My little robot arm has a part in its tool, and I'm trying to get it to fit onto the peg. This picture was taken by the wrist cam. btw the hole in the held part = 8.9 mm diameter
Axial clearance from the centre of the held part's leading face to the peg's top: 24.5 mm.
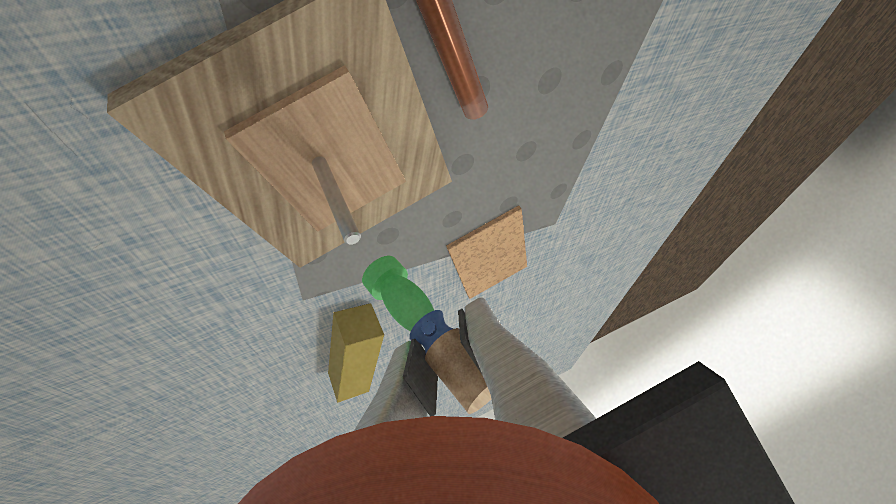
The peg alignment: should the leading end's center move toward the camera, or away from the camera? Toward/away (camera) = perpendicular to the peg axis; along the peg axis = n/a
away

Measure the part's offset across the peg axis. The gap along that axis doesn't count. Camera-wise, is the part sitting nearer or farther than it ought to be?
nearer

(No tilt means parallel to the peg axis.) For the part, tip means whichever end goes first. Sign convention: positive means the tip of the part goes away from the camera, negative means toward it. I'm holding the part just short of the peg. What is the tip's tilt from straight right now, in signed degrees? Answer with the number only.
2

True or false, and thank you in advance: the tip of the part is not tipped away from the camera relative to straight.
False

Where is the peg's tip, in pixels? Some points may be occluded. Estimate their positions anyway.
[353, 239]

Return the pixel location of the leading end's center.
[379, 271]

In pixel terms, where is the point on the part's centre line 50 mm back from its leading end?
[452, 355]

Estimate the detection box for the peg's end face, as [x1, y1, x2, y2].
[346, 234, 359, 244]

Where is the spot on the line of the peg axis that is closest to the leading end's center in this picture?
[370, 279]

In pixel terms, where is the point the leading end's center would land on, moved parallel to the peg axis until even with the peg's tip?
[361, 232]
